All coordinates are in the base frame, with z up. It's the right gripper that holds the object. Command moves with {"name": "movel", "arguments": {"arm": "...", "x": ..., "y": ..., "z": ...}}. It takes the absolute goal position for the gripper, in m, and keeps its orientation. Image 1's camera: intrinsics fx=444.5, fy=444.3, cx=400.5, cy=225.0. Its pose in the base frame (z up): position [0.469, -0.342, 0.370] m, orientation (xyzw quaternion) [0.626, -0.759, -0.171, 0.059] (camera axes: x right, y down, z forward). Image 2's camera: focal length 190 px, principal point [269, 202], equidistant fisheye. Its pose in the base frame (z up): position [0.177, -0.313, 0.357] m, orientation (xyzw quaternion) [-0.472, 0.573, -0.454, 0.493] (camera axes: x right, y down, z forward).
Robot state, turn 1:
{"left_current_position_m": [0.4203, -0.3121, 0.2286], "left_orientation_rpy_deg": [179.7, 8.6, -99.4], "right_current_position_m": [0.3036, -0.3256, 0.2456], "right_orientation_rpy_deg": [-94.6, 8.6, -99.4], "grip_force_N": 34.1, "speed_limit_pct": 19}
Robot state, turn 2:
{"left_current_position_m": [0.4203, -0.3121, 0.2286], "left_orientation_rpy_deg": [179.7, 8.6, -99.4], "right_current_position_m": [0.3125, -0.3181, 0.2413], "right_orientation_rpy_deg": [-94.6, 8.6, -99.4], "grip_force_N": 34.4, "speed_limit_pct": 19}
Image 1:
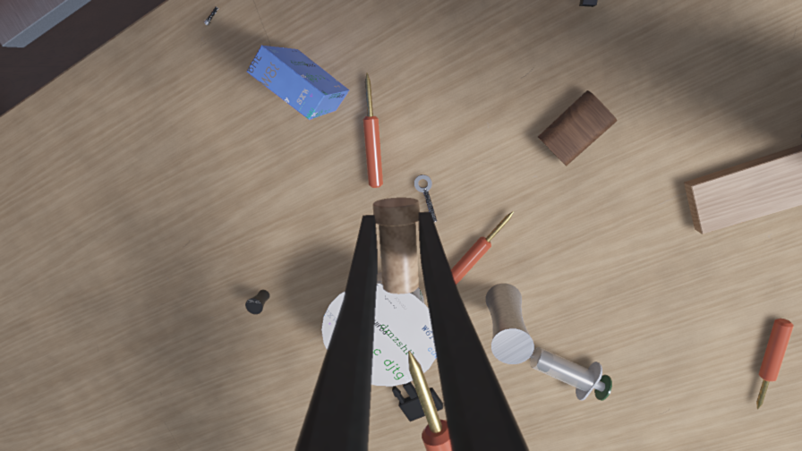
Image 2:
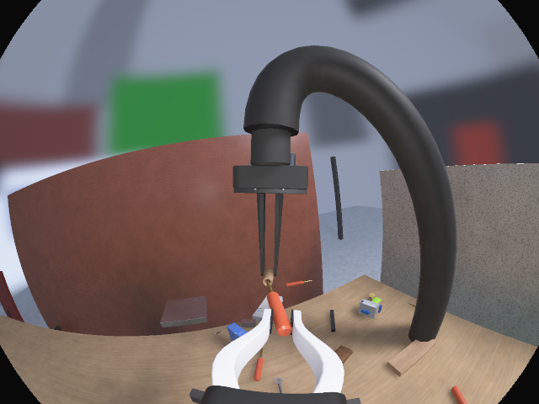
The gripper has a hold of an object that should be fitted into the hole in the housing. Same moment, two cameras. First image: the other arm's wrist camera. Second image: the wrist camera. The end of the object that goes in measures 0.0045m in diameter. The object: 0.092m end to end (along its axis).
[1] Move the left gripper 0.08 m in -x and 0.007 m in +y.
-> {"name": "movel", "arguments": {"arm": "left", "x": 0.3403, "y": -0.3051, "z": 0.2286}}
